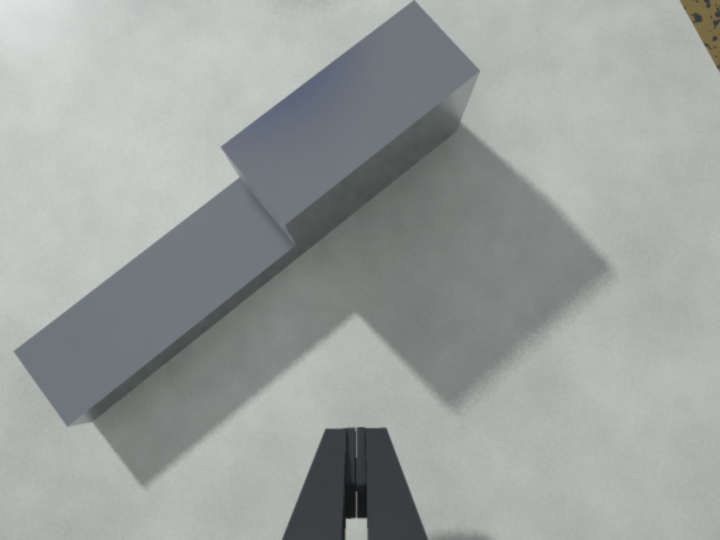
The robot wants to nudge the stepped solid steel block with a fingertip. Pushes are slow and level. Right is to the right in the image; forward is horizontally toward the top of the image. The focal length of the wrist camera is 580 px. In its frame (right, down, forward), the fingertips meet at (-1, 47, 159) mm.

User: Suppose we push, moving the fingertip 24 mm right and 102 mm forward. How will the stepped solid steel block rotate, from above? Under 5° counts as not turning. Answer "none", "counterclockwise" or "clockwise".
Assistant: counterclockwise

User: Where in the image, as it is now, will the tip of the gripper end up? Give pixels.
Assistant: (435, 95)

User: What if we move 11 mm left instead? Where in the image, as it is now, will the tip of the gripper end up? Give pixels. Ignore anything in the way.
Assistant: (317, 442)

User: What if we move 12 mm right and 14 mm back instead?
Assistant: (400, 495)
